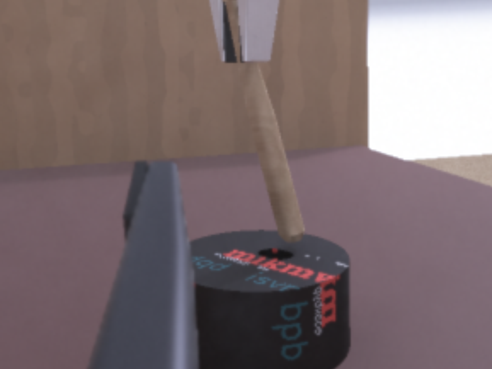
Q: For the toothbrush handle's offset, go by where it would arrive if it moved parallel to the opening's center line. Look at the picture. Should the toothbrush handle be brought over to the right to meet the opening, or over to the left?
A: left

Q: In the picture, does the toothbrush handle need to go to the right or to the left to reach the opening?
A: It needs to go to the left.

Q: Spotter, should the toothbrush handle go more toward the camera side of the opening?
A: Yes

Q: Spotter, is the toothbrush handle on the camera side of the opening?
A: No

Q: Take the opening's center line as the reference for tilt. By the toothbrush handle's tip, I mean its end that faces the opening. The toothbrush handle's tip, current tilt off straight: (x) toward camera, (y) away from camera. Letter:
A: x

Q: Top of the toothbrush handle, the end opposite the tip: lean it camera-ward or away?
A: Camera-ward

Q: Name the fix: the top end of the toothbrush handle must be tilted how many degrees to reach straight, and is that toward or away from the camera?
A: 3 degrees toward the camera

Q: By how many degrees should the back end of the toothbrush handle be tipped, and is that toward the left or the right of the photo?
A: 13°, toward the right.
